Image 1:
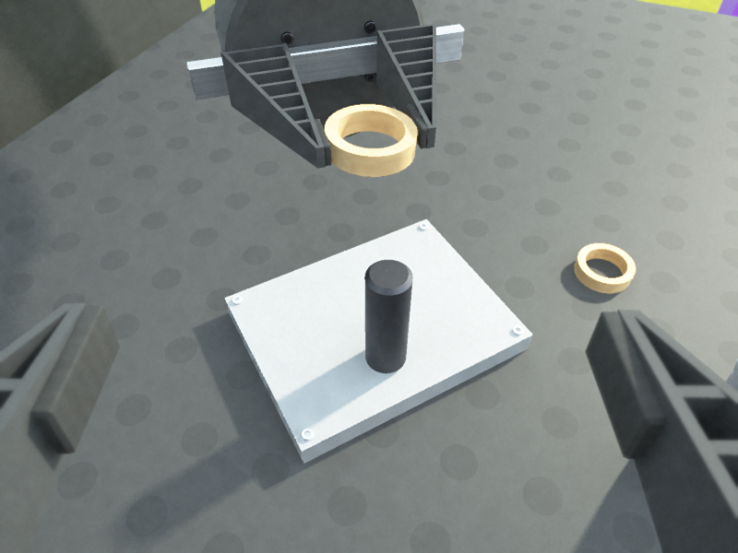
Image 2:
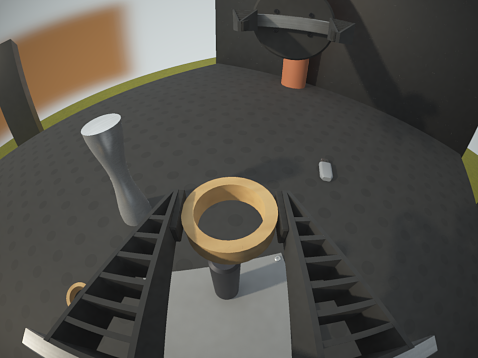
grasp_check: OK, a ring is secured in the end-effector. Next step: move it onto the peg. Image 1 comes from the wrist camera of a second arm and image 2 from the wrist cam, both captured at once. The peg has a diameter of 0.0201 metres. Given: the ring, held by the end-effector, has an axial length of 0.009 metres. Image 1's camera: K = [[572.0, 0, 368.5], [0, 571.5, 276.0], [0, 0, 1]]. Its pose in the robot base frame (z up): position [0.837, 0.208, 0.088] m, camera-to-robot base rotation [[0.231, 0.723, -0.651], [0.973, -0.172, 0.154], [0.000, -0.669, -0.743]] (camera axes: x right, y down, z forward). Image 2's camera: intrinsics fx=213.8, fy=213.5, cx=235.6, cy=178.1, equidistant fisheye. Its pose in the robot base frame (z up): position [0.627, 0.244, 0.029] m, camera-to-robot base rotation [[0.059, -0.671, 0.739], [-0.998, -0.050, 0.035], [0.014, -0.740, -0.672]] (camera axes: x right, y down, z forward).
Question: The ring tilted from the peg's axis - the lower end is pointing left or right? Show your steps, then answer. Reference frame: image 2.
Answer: Lower end at (230, 224)
10 mm back along its center line: (228, 206)
If it were straight, that would be at (230, 206)
The difference has a component of 1.5 px left
At about 3.1 px/mm, that's 1.5 / 3.1 = 0.5 mm
Its top leans asin(0.5 / 10) = 3° that way, so its lower end points right
So: right
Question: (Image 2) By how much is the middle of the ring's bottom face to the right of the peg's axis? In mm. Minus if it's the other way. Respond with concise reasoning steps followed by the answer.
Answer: Lower end at (230, 224), peg at (224, 257)
Gap along the axis ≈ 53.0 mm
Pushed straight on, it lands at (231, 277)
Its miss has a component of 5.9 px right
Scale that way ≈ 1.74 px/mm
Offset = 5.9 / 1.74 = 3.4 mm
So: 3.4
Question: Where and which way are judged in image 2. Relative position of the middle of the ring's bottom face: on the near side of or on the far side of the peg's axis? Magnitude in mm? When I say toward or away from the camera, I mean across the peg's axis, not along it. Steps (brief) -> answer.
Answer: Image 2: lower end at (230, 224), peg at (224, 257)
Image 1: lower end at (370, 149), peg at (388, 273)
Let g be the gap along the axis, d the offset away from image 2's camera, and s the offset to the right in image 2
s ≈ 3.4 mm
In image 2 it looks 11.7 mm out along the axis: 0.45 g + 0.89 d - 0.03 s = 11.7
In image 1 it looks 43.7 mm out along the axis: 0.67 g - 0.68 d - 0.29 s = 43.7
Solving: g = 53.0 mm, d = -13.5 mm
So: 13.5 mm to the near side
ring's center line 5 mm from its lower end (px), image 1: (370, 137)
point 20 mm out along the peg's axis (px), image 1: (390, 238)
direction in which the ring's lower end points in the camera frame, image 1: [-0.05, 0.68, 0.73]
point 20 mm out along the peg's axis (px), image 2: (223, 240)
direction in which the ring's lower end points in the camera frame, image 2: [0.04, 0.74, 0.67]
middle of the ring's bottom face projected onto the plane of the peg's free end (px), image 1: (369, 253)
